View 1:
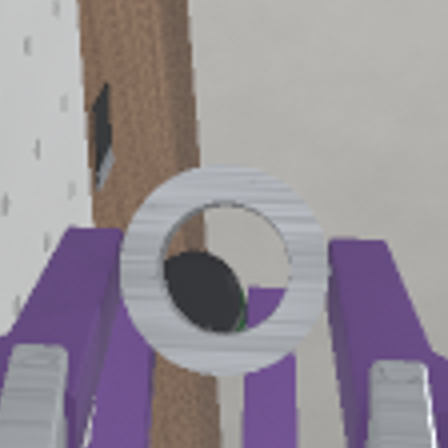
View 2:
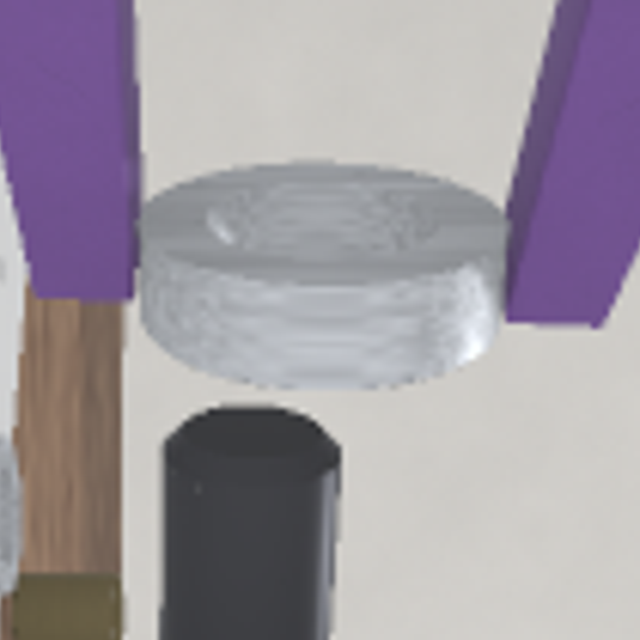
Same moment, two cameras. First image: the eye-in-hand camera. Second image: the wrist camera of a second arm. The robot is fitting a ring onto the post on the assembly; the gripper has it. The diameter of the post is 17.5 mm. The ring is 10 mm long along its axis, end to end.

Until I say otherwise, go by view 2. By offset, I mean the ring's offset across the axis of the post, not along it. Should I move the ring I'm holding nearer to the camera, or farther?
I should move it nearer.
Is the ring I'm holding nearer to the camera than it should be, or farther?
It's farther than it should be.
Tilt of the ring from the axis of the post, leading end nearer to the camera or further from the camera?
Further
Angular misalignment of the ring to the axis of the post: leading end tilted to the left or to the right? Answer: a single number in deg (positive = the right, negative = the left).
1
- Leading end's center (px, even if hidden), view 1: (226, 269)
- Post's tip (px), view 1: (193, 297)
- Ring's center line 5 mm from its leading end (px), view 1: (225, 268)
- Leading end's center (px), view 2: (319, 316)
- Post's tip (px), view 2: (252, 430)
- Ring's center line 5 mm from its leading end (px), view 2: (320, 266)
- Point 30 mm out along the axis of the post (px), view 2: (264, 110)
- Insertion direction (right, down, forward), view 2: [-0.03, 0.89, 0.46]
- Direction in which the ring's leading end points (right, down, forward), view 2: [0.00, 0.85, 0.52]
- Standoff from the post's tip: 10.1 mm
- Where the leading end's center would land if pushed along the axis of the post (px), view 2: (313, 415)
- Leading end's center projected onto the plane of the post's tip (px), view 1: (227, 274)
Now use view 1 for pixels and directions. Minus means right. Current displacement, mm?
-6.1 mm
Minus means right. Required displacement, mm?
6.1 mm
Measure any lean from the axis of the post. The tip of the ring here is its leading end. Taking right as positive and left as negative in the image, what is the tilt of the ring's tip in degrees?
2°
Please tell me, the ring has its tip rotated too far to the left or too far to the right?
Too far to the right.
